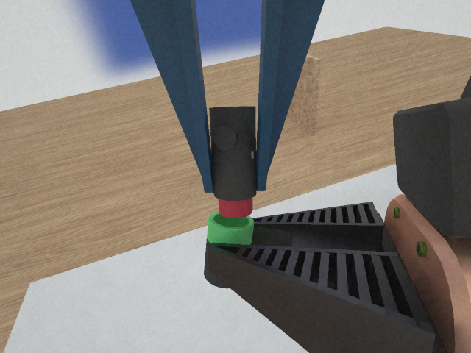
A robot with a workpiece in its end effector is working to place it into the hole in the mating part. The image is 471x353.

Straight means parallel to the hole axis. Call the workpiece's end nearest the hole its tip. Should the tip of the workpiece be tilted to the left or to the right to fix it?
The tip should be tilted to the left.
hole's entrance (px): (231, 218)
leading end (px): (235, 211)
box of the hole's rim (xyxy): [213, 212, 248, 226]
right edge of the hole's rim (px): (248, 220)
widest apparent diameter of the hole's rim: 35 px
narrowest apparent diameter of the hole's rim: 15 px
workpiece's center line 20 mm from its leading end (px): (234, 171)
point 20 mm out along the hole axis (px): (235, 180)
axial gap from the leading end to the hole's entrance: 5 mm
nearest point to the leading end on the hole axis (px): (232, 210)
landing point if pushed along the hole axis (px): (234, 220)
